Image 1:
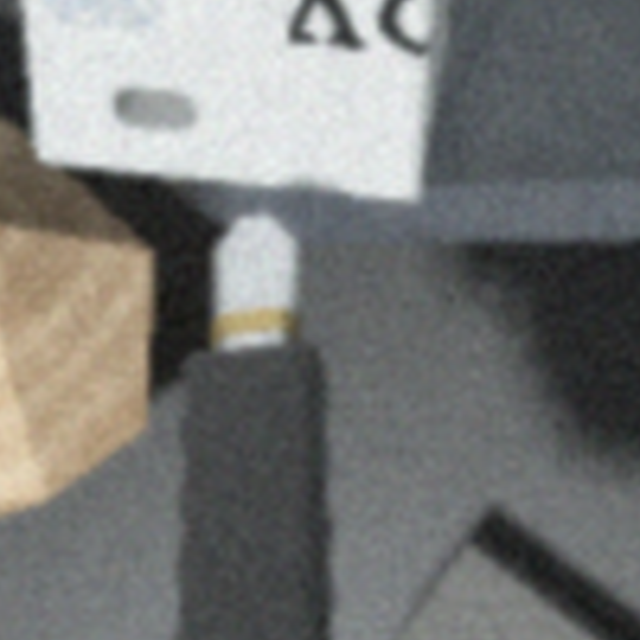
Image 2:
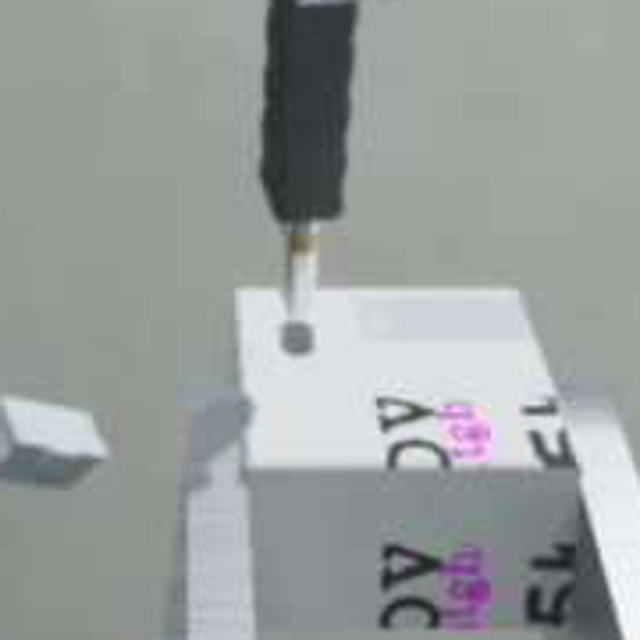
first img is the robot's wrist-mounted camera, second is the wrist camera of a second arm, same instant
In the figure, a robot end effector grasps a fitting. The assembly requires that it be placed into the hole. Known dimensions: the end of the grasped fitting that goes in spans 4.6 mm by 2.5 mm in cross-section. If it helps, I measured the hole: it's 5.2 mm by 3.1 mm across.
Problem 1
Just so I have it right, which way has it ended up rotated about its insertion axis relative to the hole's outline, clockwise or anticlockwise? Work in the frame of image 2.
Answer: Anticlockwise

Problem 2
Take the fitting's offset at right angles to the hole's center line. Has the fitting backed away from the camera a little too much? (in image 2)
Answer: No

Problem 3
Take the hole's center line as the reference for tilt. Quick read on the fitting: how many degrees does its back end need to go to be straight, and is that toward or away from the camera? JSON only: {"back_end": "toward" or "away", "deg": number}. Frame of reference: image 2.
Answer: {"back_end": "away", "deg": 9}

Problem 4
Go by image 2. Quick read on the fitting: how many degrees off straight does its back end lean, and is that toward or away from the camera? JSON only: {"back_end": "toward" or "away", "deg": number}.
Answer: {"back_end": "toward", "deg": 9}
